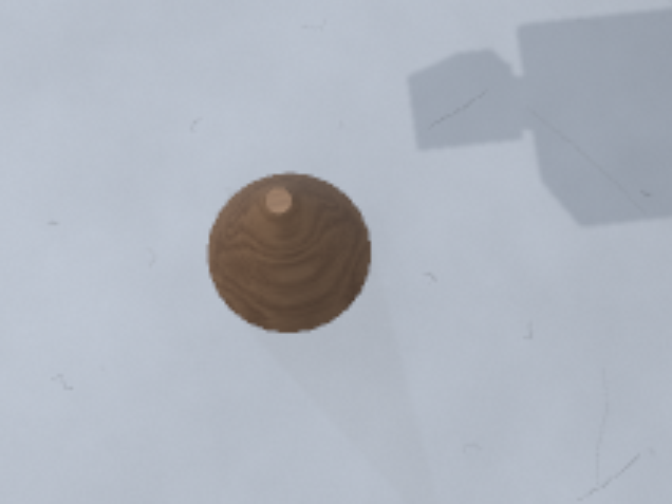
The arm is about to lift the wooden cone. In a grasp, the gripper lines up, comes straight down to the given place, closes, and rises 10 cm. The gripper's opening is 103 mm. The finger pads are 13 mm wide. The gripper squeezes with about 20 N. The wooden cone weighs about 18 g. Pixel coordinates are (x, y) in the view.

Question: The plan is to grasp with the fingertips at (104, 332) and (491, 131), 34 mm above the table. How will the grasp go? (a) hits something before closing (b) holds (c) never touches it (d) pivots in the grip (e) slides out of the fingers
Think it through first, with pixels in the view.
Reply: Way in: clear.
The fingers overlap it by 18 mm from their tips.
Width at the pads: 18 mm
Once gripped, the pads press on it about 20° from head-on.
Weight: about 18 g
Center of mass: (286, 239), 3 mm horizontally from the middle of where it's gripped
The pads can hold that.
Answer: b
